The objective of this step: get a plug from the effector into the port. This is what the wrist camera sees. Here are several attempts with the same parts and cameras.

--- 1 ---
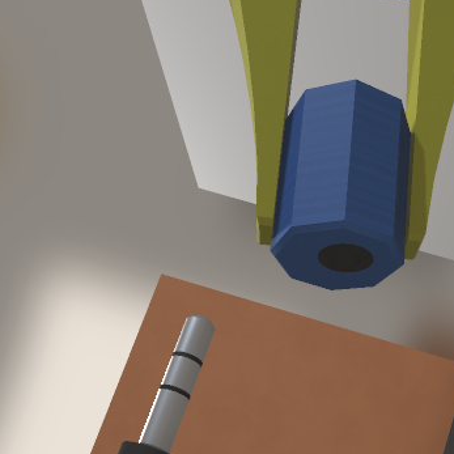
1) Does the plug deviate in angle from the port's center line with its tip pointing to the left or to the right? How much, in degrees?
Right, 12°

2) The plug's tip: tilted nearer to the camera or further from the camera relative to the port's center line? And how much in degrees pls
Further, 2°

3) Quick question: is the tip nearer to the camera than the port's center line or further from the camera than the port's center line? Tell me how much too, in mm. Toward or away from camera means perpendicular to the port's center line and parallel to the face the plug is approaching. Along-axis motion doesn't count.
Further, 11 mm

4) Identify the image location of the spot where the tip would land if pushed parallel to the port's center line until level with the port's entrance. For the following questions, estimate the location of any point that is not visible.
[209, 266]

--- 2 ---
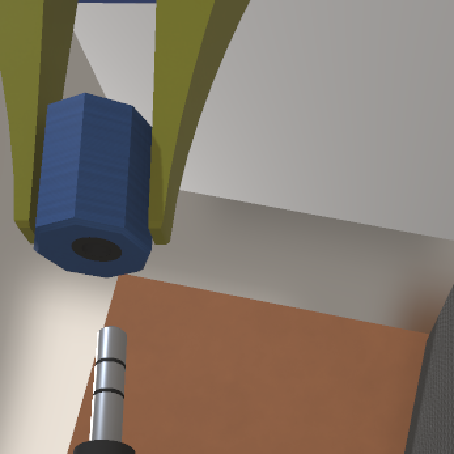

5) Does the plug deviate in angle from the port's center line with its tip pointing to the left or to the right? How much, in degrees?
0°

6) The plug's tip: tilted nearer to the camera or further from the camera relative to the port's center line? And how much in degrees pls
Further, 15°

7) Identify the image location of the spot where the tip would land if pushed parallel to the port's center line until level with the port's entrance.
[118, 249]

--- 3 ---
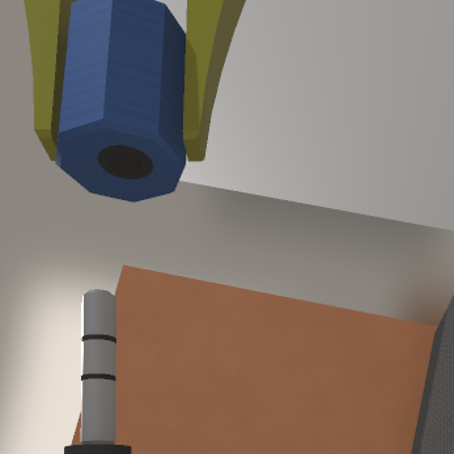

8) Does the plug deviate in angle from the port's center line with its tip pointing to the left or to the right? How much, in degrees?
Left, 4°

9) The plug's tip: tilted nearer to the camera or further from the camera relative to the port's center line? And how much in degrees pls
Nearer, 6°

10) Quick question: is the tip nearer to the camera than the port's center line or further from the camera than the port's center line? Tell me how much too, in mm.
Nearer, 1 mm

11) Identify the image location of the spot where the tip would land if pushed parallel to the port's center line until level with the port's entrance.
[109, 156]

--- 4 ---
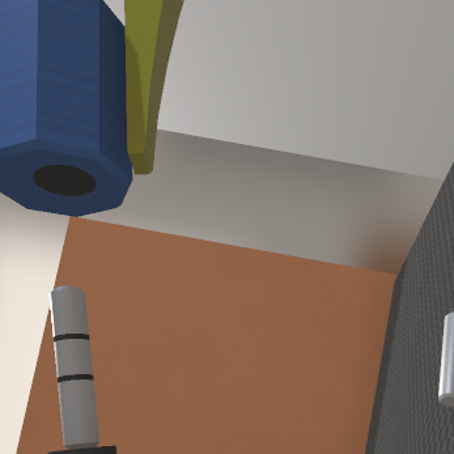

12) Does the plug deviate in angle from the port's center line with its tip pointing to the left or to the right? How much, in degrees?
Left, 6°

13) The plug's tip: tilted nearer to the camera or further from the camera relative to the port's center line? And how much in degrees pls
Nearer, 5°

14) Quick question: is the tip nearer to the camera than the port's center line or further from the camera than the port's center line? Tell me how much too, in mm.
Further, 2 mm

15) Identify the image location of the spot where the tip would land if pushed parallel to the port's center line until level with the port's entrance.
[67, 185]

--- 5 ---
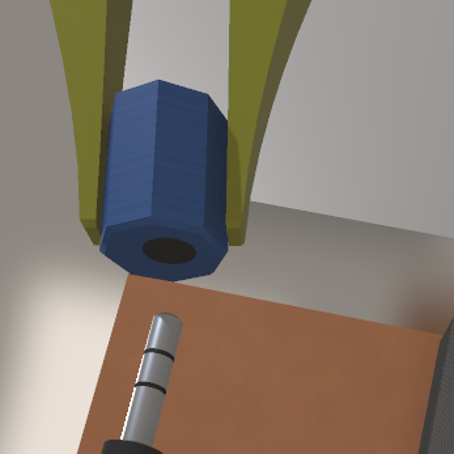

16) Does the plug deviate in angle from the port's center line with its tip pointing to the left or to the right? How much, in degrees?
Right, 10°

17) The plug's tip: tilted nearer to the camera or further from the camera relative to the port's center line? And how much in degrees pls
Further, 4°

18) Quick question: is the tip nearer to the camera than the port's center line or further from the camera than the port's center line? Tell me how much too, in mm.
Further, 4 mm

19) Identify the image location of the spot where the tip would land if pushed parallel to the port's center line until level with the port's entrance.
[171, 260]

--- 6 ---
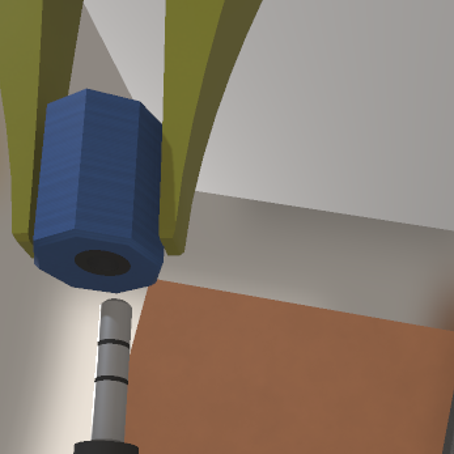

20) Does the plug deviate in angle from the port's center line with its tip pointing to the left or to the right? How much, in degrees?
0°

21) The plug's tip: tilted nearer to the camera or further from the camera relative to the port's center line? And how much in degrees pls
0°

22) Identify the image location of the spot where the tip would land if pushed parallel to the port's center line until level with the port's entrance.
[119, 263]

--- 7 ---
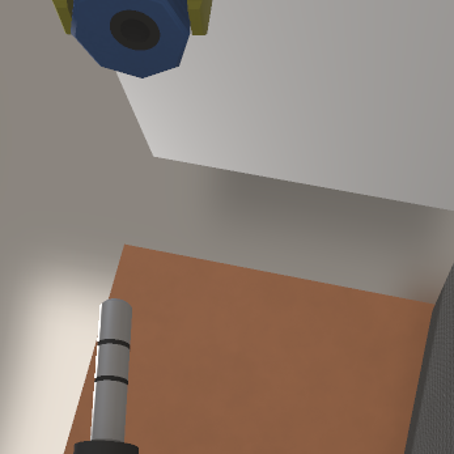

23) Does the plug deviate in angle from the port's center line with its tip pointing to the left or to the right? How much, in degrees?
0°

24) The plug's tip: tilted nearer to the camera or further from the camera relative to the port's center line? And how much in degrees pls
0°

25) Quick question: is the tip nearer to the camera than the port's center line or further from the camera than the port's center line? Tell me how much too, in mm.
0 mm

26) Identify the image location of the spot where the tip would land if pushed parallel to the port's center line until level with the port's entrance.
[135, 30]

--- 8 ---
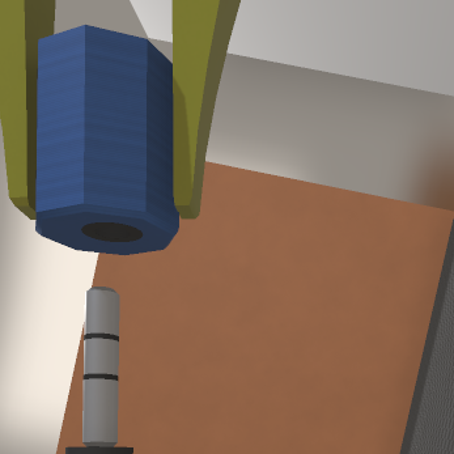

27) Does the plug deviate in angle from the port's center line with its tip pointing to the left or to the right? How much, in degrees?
0°

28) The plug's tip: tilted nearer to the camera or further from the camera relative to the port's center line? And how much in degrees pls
Further, 2°

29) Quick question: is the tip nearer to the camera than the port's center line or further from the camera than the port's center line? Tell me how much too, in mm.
Further, 1 mm

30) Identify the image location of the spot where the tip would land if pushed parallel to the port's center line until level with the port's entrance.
[103, 234]
